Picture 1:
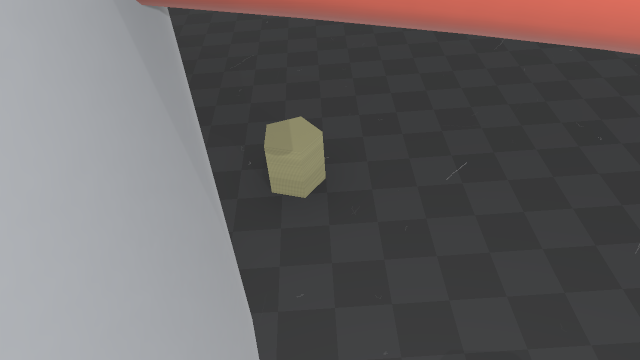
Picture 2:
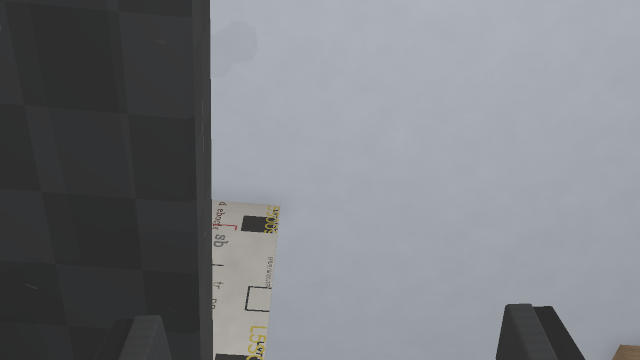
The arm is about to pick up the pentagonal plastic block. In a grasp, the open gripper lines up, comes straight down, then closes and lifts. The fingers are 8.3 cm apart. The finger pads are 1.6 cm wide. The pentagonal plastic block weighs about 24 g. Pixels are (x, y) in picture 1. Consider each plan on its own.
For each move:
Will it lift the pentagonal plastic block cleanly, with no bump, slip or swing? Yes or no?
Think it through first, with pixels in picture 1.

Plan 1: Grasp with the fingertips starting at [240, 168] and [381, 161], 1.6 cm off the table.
Way in: clear.
The fingers overlap it by 1.9 cm from their tips.
Width at the pads: 3.2 cm
Once gripped, the pads press on it head-on.
Weight: about 24 g
Center of mass: [293, 157], 0.6 cm horizontally from the middle of where it's gripped
The pads can hold that.
Answer: Yes

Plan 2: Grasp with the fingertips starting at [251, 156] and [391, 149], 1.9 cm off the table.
Way in: clear.
The fingers overlap it by 1.5 cm from their tips.
Width at the pads: 3.2 cm
Once gripped, the pads press on it head-on.
Weight: about 24 g
Center of mass: [293, 157], 0.1 cm horizontally from the middle of where it's gripped
The pads can hold that.
Answer: Yes

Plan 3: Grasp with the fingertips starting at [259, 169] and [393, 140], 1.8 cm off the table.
Way in: clear.
The fingers overlap it by 1.7 cm from their tips.
Width at the pads: 3.2 cm
Once gripped, the pads press on it head-on.
Weight: about 24 g
Center of mass: [293, 157], 0.5 cm horizontally from the middle of where it's gripped
The pads can hold that.
Answer: Yes
